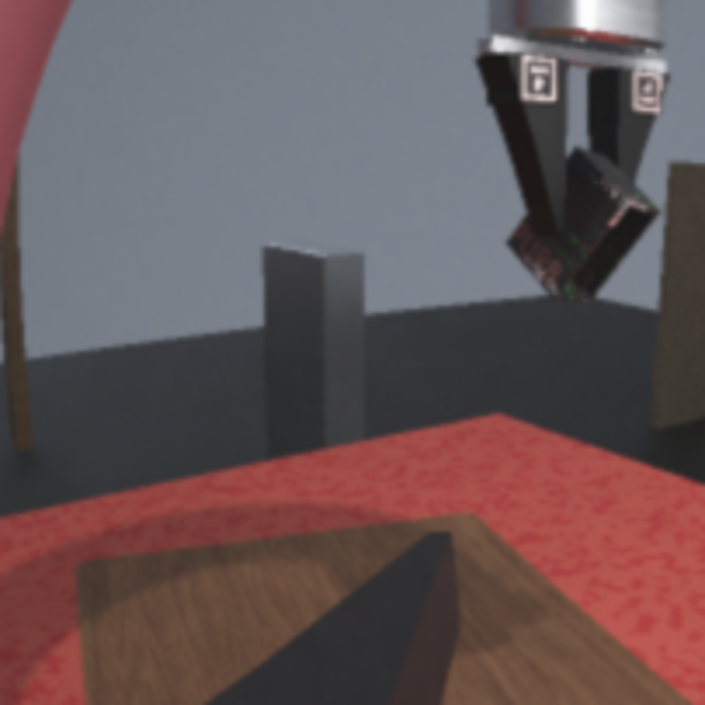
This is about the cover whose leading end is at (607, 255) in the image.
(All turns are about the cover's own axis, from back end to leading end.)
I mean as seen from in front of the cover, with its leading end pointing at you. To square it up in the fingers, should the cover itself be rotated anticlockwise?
Yes
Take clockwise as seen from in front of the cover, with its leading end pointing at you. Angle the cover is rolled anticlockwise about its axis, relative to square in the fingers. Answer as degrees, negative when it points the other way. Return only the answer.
-14
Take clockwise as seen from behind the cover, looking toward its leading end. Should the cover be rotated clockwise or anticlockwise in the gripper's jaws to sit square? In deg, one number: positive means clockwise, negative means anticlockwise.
14
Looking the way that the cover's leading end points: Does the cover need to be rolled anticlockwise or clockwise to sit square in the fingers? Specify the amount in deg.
Clockwise, 14 degrees
